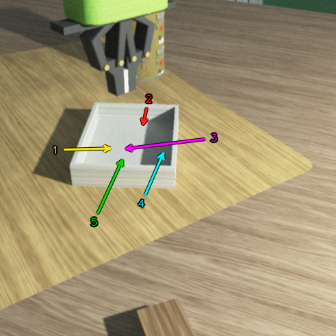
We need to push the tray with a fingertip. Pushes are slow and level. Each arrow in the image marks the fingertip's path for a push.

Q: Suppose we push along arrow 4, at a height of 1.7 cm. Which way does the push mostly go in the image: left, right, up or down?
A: up

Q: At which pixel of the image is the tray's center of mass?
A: [131, 144]

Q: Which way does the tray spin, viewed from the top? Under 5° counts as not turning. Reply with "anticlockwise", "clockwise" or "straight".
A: anticlockwise
